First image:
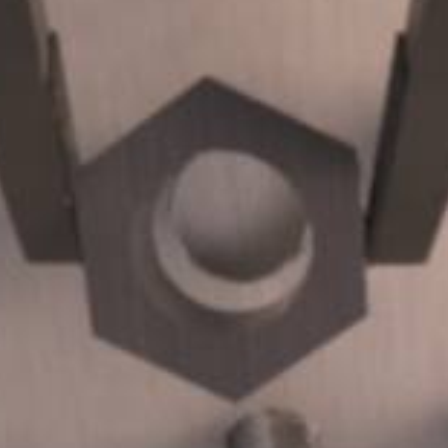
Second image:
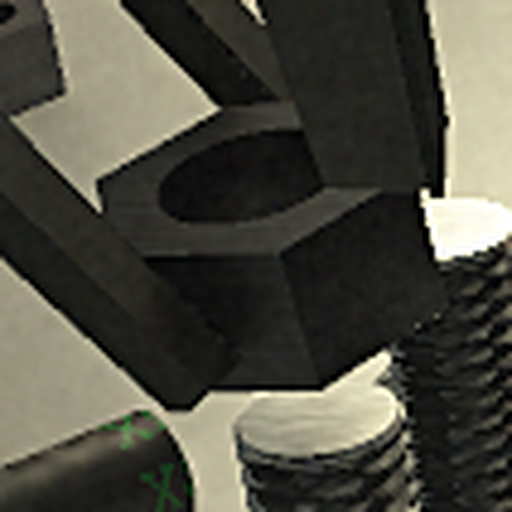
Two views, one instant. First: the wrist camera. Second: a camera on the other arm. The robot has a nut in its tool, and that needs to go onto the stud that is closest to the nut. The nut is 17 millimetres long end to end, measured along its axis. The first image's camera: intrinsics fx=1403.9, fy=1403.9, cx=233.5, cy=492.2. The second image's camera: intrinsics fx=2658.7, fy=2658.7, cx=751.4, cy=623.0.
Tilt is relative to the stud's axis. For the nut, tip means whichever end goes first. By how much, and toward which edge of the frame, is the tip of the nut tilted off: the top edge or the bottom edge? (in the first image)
3° toward the bottom edge

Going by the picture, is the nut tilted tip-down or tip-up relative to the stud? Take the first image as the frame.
tip-down

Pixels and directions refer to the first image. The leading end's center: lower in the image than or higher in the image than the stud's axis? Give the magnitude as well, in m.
higher, 0.0002 m

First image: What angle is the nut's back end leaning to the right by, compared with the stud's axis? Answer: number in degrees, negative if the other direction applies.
-6

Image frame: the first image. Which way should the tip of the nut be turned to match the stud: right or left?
Left

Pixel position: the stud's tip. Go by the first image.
x=241, y=213

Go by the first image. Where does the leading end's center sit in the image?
x=234, y=228

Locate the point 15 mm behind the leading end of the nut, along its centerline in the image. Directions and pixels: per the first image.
x=222, y=242

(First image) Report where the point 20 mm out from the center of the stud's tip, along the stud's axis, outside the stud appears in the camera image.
x=244, y=239

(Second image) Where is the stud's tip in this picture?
x=318, y=416

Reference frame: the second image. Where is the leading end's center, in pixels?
x=293, y=312

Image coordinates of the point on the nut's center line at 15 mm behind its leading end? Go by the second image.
x=256, y=192

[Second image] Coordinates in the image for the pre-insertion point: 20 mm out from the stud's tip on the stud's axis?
x=289, y=254

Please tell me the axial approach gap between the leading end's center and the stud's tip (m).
0.0136 m

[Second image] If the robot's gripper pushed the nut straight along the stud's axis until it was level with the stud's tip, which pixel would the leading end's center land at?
x=312, y=420

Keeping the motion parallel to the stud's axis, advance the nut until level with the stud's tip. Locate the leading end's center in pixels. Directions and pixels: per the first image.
x=233, y=211

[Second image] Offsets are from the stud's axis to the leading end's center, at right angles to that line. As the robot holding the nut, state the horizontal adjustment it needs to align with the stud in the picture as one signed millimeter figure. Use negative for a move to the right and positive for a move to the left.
-0.7 mm

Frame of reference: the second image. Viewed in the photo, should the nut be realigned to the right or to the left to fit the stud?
Right
